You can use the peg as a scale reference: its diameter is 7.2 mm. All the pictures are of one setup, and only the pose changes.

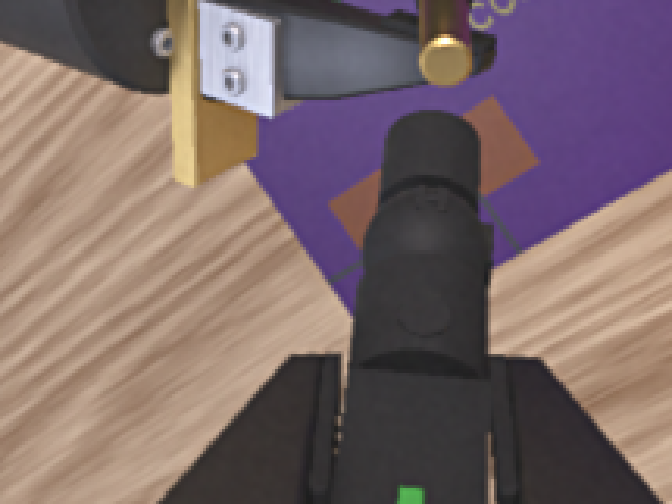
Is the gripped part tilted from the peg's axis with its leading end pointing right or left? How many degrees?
Right, 3.3 deg

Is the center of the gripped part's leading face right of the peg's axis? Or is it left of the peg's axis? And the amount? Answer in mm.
Left, 1.8 mm
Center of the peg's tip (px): (446, 64)

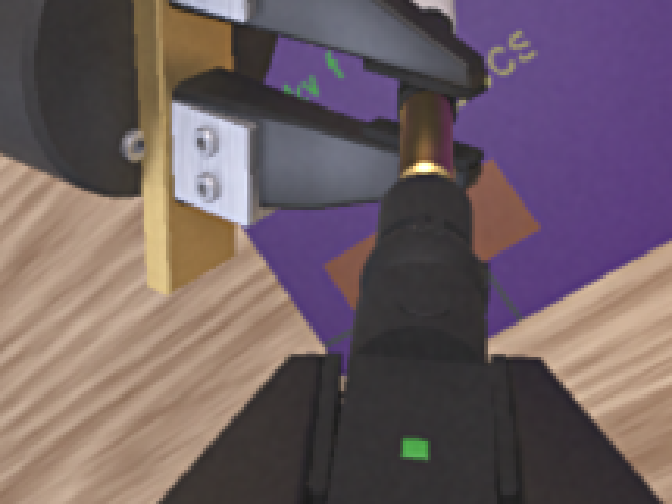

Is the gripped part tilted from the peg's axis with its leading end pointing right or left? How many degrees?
Right, 1.1 deg

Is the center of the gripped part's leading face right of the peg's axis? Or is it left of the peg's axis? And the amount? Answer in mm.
0.0 mm
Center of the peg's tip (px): (426, 191)
